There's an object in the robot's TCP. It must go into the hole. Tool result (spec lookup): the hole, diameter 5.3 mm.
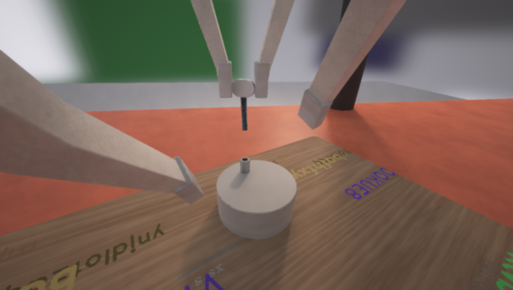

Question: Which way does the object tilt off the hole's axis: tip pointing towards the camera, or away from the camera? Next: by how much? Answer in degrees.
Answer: 0°

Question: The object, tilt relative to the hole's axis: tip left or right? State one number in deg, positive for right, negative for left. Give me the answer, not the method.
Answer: +2

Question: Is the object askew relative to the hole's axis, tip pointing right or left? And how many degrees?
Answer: right, 2°

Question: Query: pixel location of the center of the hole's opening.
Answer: (245, 159)

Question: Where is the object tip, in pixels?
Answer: (244, 129)

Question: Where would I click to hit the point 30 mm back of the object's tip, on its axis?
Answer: (243, 92)

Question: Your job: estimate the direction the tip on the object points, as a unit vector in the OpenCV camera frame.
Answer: [0.01, 0.88, 0.48]

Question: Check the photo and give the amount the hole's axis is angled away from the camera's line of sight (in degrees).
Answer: 57°

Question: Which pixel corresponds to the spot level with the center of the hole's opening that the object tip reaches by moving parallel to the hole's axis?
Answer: (245, 158)

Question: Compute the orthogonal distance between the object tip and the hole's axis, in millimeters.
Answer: 1.2 mm
